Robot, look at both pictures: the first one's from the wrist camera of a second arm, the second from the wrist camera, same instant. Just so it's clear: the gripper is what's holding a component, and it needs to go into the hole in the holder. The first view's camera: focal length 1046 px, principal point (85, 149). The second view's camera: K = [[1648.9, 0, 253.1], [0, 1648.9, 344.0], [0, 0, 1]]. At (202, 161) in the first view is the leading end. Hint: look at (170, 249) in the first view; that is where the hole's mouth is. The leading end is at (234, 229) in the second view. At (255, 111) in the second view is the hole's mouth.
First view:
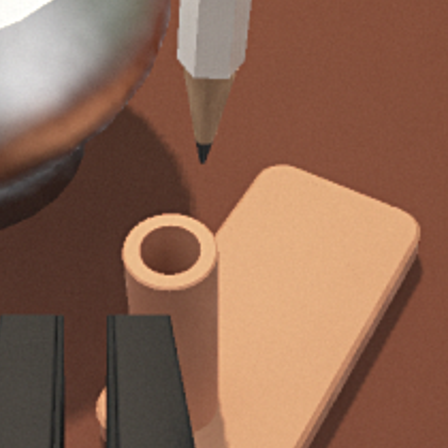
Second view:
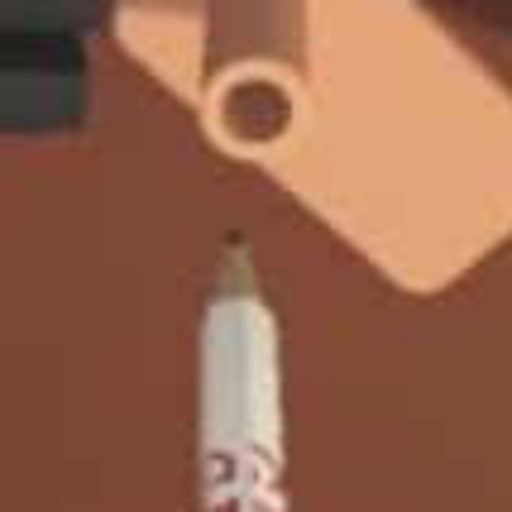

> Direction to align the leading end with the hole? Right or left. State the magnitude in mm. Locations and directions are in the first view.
5.4 mm left

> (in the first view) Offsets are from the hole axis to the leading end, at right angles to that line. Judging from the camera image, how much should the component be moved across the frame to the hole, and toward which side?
5.4 mm toward the left

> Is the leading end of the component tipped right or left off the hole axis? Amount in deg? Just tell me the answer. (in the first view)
4° left

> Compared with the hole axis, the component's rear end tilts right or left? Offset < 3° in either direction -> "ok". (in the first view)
right

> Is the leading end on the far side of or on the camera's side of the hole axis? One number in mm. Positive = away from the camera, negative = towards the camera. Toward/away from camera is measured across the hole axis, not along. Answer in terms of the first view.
-1.6

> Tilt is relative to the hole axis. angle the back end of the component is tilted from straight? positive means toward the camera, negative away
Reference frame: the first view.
-2°

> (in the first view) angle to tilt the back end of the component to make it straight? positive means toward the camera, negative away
+2°
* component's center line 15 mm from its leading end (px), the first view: (208, 82)
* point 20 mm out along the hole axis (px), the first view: (164, 167)
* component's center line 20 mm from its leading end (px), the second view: (237, 329)
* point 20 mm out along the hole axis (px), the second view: (256, 184)
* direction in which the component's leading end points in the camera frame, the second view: [-0.03, -0.63, 0.78]
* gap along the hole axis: 22.7 mm
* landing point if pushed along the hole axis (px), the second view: (235, 145)
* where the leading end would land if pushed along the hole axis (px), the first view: (204, 256)
